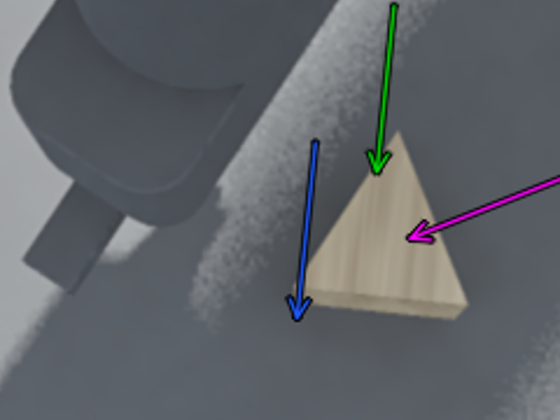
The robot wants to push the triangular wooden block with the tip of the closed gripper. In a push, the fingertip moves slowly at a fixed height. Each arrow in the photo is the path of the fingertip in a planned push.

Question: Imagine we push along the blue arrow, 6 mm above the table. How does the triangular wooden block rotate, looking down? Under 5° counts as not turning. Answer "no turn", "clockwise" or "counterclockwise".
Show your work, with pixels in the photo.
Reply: The push goes from (315, 142) to (297, 317).
In the photo, it goes mostly down.
The center of mass is at (382, 250). Projected to the push's height, it's at (380, 255).
The push's line passes left of the center of mass.
Pushing down, left of the center of mass, turns it counterclockwise.
Answer: counterclockwise
